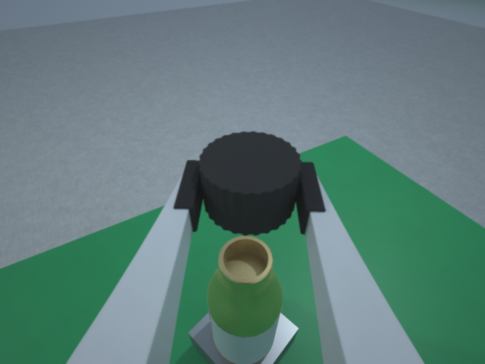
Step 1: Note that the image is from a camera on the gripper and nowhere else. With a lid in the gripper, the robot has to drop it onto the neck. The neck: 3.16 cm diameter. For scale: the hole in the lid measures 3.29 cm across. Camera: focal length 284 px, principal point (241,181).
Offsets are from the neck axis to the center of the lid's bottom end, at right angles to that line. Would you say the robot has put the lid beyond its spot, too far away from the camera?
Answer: No

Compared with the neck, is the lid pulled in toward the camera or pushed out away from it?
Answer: Pulled in
